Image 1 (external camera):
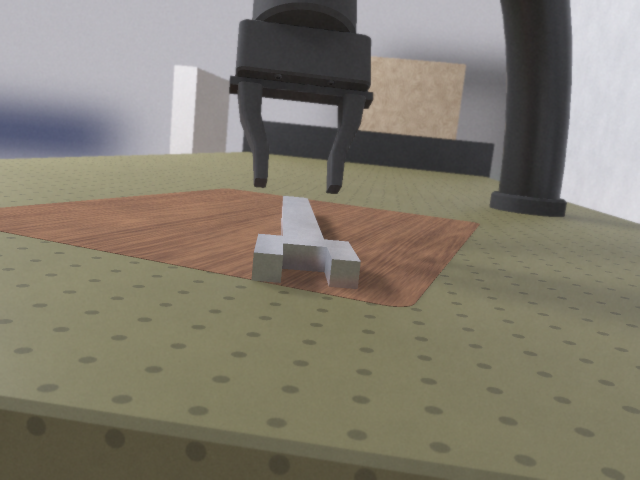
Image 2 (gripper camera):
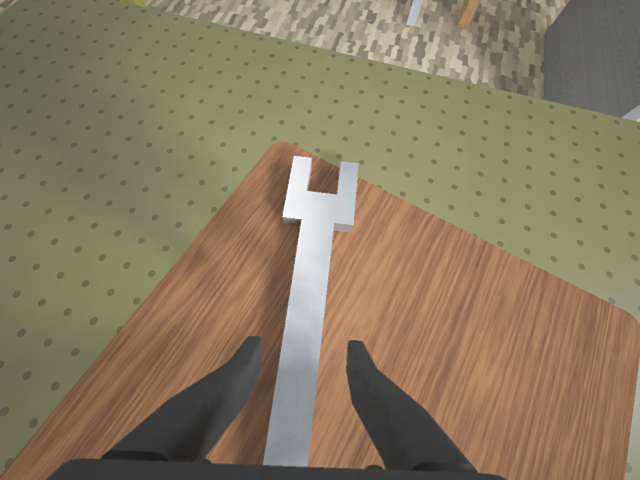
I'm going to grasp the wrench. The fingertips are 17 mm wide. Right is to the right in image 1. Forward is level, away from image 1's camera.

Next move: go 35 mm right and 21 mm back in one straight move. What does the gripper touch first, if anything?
Nothing
